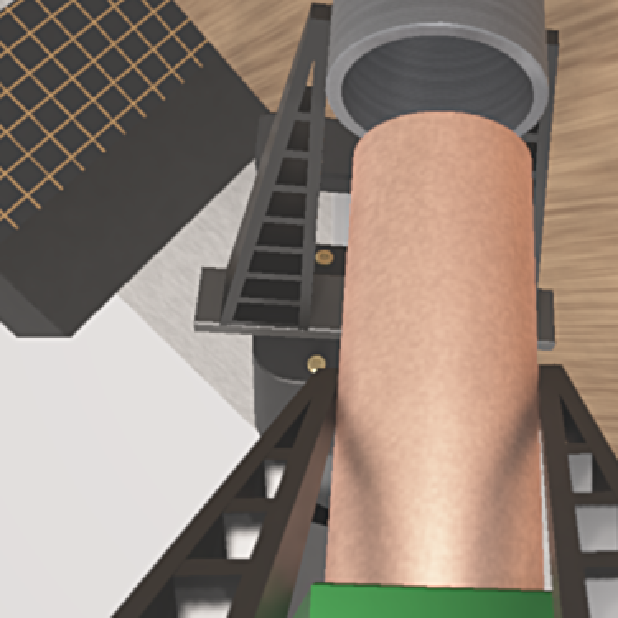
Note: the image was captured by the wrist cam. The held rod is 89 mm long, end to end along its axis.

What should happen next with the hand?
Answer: It's lined up and straight, so slide it straight in.
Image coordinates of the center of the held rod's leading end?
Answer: (442, 163)
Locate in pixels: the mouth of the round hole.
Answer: (438, 97)
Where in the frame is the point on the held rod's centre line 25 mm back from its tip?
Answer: (440, 292)
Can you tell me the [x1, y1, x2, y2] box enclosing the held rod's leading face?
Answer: [353, 112, 530, 208]
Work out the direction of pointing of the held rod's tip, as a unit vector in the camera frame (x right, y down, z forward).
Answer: [-0.02, -0.87, 0.50]
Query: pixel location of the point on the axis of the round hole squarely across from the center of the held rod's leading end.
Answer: (437, 159)
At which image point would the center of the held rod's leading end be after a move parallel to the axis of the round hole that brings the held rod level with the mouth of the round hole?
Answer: (443, 101)
